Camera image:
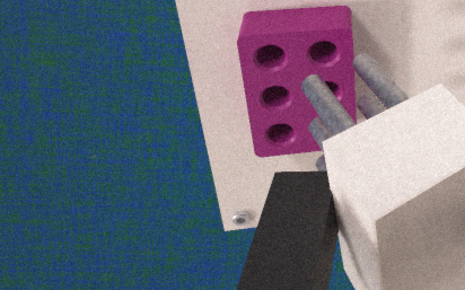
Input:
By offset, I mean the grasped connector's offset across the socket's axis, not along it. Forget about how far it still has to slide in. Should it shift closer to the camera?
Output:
No

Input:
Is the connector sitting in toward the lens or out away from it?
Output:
in

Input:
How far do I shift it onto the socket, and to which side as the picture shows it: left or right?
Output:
9.6 mm to the left

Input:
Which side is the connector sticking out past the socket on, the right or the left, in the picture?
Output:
right

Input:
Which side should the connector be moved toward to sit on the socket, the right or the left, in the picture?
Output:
left

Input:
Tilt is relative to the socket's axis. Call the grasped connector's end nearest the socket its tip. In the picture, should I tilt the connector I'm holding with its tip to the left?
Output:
No

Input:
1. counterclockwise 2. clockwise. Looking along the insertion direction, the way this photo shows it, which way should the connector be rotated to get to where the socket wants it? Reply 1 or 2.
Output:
2

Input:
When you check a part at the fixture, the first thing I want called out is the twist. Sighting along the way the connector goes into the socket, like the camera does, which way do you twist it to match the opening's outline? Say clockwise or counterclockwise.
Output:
clockwise

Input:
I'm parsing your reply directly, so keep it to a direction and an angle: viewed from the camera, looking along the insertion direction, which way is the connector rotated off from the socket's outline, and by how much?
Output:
counterclockwise 4°
